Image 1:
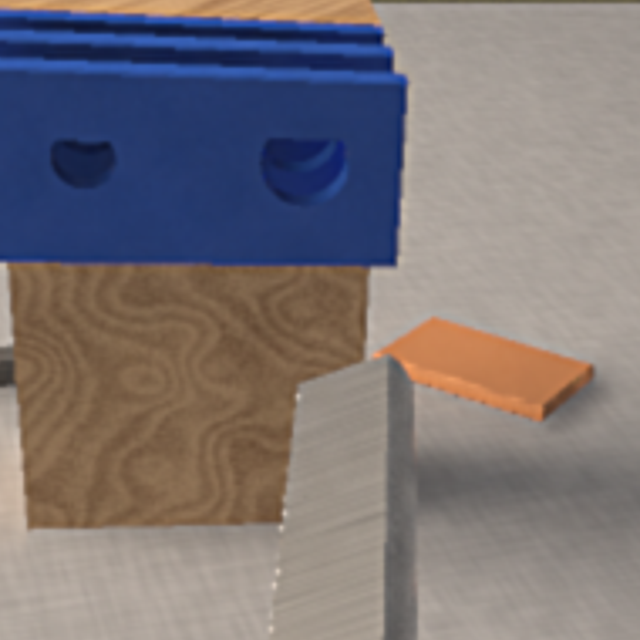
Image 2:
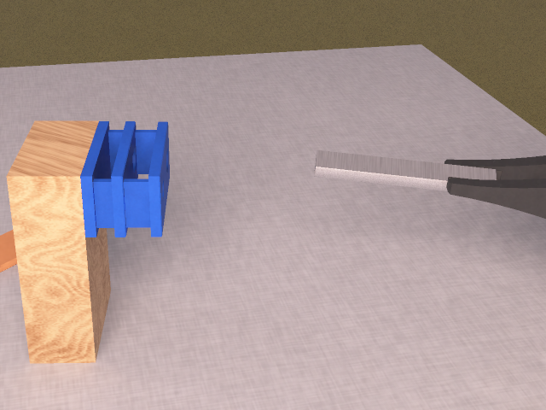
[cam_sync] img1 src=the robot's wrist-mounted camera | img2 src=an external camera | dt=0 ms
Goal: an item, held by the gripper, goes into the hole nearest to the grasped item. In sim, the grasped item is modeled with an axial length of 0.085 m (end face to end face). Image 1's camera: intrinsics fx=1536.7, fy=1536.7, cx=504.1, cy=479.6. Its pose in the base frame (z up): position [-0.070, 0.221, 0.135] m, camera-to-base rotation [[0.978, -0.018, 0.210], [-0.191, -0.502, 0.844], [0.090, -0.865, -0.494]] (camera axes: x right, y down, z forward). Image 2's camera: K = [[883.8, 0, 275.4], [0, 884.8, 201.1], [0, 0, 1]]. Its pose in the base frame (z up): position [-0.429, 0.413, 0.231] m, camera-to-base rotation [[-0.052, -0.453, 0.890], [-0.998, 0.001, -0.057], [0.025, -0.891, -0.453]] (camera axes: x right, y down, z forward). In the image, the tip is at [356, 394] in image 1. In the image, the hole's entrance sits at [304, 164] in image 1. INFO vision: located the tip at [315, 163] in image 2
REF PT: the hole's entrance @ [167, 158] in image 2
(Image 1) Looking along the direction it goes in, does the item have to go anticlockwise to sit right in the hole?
No
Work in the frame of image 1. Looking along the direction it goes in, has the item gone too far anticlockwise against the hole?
Yes
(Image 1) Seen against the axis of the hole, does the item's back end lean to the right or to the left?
Left
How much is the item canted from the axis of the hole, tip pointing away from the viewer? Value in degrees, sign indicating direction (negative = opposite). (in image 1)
-1
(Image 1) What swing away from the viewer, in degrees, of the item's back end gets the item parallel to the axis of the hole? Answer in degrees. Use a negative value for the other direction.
-1
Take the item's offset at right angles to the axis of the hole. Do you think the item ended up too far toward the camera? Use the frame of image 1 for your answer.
No
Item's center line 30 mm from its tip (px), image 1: [347, 557]
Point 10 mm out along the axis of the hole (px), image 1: [310, 187]
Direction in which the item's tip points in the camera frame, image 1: [-0.05, -0.55, 0.83]
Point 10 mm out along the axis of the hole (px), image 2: [188, 158]
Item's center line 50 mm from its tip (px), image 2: [421, 174]
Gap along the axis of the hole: 69 mm
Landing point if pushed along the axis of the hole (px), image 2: [167, 163]
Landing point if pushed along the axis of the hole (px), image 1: [304, 179]
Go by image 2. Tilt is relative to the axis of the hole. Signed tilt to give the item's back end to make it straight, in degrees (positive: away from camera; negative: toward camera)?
+6°
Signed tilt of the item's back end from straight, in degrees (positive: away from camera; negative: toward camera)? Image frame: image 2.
-6°
